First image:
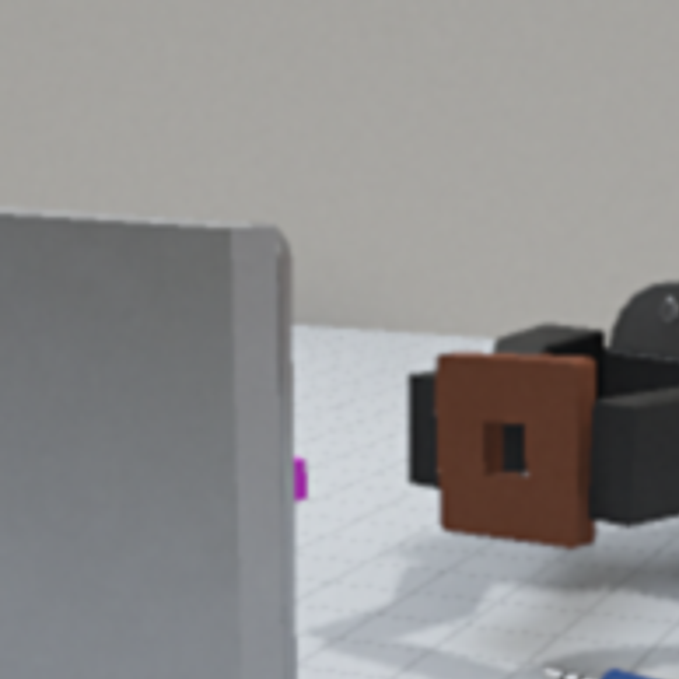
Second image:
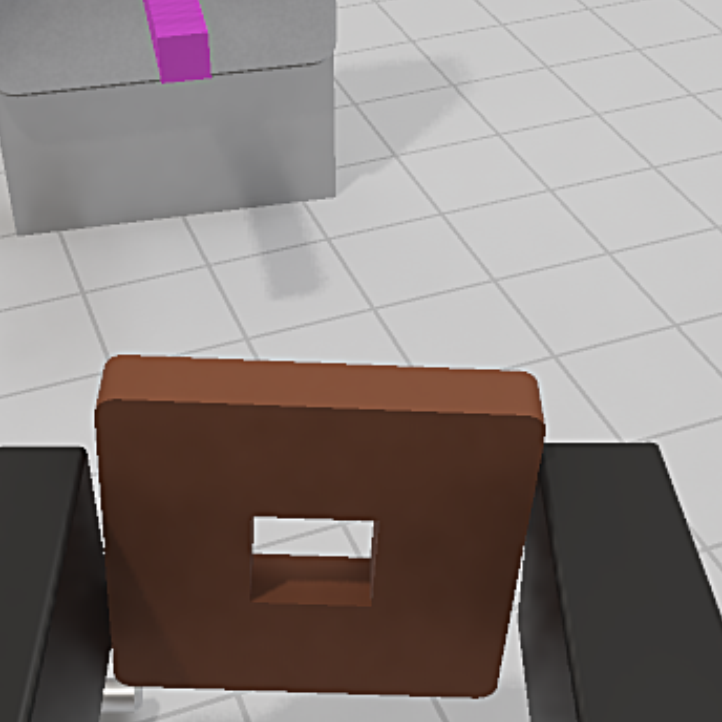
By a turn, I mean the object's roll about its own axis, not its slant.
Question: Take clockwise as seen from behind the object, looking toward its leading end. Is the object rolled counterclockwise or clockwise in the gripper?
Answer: Clockwise
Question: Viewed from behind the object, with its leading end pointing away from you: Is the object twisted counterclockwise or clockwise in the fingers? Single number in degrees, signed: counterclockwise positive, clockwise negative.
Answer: -4
